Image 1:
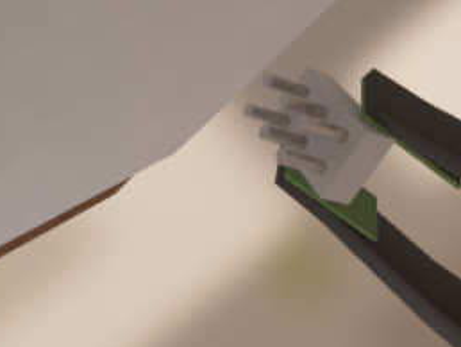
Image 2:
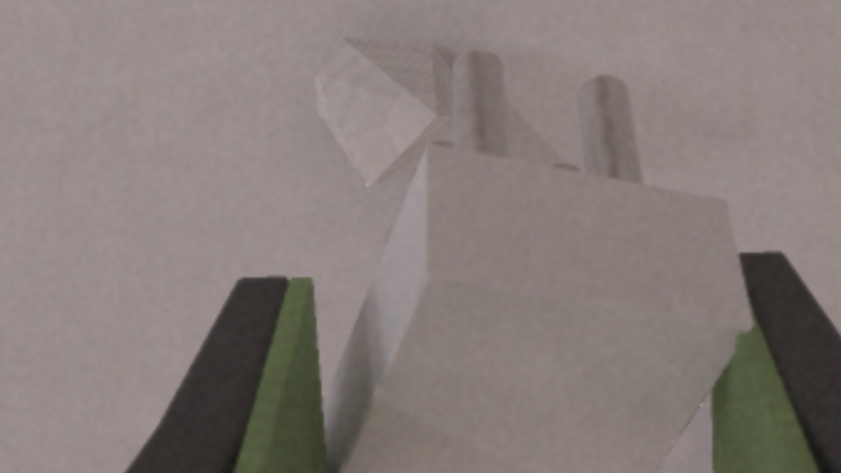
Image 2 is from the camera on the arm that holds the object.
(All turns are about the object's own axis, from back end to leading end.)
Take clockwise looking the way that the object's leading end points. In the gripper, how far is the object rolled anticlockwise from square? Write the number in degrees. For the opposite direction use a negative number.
-19

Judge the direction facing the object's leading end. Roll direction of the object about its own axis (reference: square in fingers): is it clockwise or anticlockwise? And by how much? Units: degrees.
anticlockwise, 19°

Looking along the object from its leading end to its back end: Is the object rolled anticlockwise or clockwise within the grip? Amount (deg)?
anticlockwise, 19°

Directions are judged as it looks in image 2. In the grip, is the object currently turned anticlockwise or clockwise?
clockwise
